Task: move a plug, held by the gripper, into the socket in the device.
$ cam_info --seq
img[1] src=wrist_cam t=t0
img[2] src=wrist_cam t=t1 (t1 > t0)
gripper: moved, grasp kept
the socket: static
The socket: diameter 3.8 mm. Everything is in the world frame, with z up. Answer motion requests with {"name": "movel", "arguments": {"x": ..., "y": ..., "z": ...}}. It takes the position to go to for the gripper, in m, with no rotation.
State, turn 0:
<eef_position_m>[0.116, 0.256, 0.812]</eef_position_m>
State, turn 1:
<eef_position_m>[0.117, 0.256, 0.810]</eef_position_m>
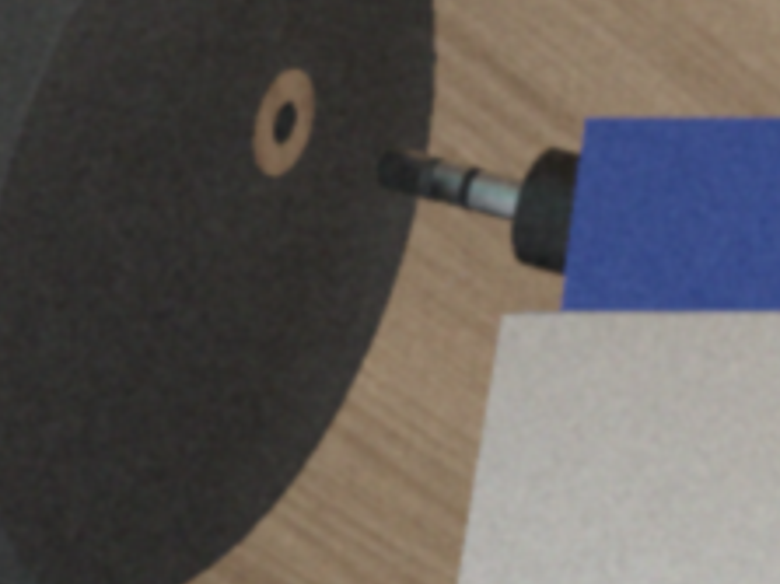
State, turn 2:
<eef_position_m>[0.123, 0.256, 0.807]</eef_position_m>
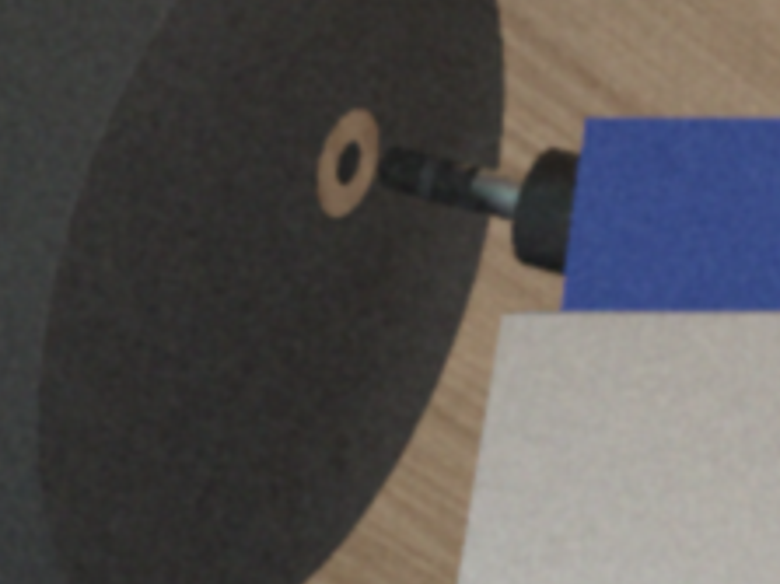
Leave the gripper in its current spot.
{"name": "movel", "arguments": {"x": 0.123, "y": 0.256, "z": 0.807}}
